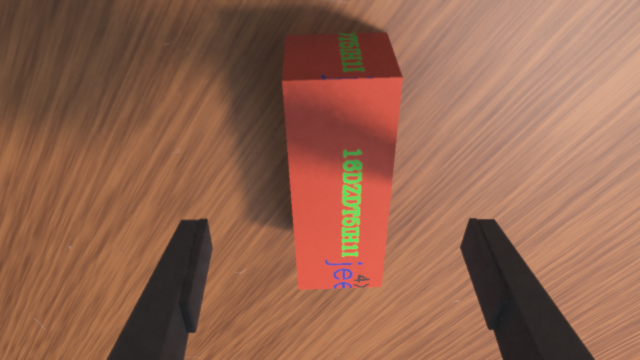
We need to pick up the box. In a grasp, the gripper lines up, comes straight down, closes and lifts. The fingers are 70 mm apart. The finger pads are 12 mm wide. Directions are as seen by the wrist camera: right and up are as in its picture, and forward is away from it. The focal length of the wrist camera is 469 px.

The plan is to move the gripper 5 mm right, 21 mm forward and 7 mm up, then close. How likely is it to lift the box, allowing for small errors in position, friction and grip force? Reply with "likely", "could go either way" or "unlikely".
could go either way

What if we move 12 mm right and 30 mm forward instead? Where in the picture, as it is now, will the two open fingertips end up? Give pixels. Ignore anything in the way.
(268, 222) and (473, 222)

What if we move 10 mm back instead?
(201, 237) and (475, 236)

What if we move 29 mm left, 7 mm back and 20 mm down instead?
(90, 314) and (361, 312)
